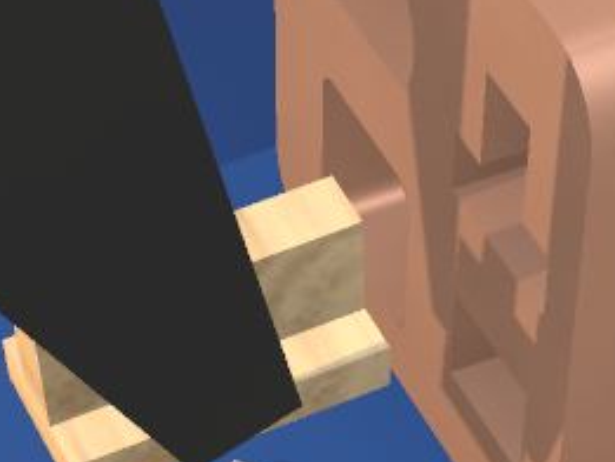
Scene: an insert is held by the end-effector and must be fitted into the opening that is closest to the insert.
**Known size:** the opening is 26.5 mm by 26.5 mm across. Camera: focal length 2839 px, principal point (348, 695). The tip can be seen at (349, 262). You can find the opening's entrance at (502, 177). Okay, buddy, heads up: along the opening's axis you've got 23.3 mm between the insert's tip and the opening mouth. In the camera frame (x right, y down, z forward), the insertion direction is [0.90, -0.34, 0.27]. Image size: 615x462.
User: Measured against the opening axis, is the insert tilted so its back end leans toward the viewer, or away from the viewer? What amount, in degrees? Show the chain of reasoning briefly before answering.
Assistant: If it were straight, the insert would be seen about 72° from end-on
It's seen about 74° from end-on
Its back end leans 74 - 72 = 2° away from the viewer, so its tip points toward the viewer
=> Away, 2°
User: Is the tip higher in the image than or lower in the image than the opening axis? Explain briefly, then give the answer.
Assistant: Tip at (349, 262), opening at (502, 177)
Gap along the axis ≈ 23.3 mm
Pushed straight in, it lands at (511, 209)
Its miss has a component of 32.6 px toward the bottom of the picture
Scale that way ≈ 7.79 px/mm
Offset = 32.6 / 7.79 = 4.2 mm
=> Lower
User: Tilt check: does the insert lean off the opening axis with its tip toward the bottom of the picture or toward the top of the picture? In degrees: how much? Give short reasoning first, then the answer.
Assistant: Tip at (349, 262)
30 mm back along its center line: (133, 342)
If it were straight, that would be at (132, 333)
The difference has a component of 8.7 px toward the bottom of the picture
At about 8.07 px/mm, that's 8.7 / 8.07 = 1.1 mm
Its back end leans asin(1.1 / 30) = 2° that way, so its tip points toward the top of the picture
=> Up, 2°
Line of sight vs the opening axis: 68°
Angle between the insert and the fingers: 72°
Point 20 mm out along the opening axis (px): (363, 223)
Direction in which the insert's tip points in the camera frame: [0.90, -0.37, 0.22]
